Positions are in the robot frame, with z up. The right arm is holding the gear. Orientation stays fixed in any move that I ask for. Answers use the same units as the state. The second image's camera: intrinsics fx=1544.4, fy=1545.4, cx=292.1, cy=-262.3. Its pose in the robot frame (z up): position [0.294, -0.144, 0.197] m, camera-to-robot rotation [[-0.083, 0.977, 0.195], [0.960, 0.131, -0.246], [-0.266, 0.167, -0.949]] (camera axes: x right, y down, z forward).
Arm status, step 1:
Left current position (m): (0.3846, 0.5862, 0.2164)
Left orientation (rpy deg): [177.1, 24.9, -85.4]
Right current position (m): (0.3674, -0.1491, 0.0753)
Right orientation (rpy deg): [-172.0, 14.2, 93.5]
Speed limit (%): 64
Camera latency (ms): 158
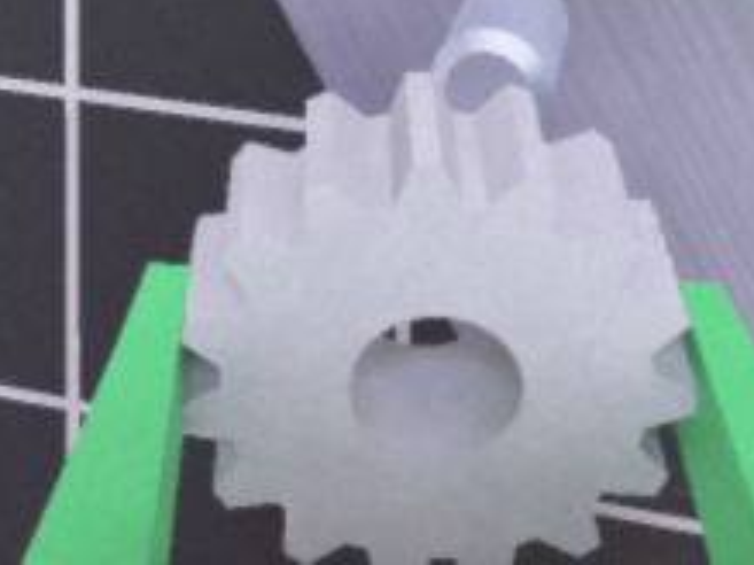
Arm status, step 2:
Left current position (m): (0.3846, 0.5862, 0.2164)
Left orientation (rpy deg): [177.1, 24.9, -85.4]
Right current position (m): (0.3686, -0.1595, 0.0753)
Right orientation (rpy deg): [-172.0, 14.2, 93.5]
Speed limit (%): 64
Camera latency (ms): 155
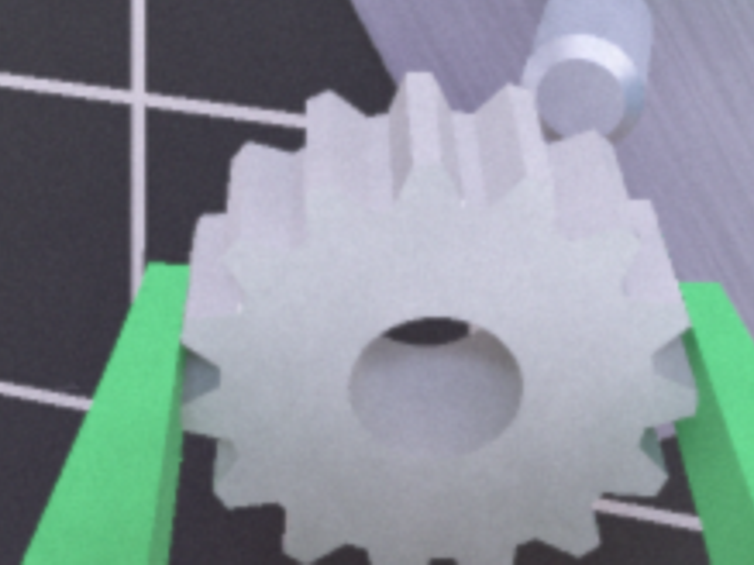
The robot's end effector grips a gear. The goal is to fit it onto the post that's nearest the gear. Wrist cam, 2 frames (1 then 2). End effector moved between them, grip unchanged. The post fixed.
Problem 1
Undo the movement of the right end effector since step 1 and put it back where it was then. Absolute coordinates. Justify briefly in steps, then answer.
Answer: Now at (0.3686, -0.1595, 0.0753)
Move by (-0.0012, 0.0104, 0.0000)
x: 0.3686 - 0.0012 = 0.3674
y: -0.1595 + 0.0104 = -0.1491
z: 0.0753 + 0.0000 = 0.0753
Answer: (0.3674, -0.1491, 0.0753)
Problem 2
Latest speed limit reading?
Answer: 64%
